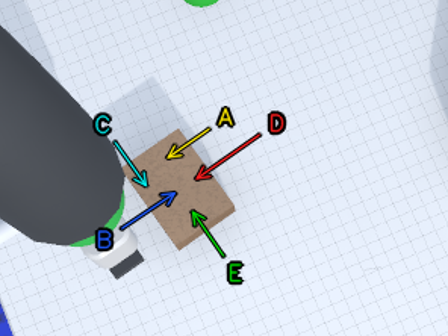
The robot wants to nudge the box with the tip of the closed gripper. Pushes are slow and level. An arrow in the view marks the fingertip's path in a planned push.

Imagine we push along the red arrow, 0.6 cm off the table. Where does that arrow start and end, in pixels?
From (259, 134) to (197, 178)

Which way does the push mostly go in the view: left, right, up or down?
left

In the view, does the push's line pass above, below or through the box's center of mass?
Through it

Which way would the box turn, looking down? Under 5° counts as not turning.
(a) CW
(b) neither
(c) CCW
b
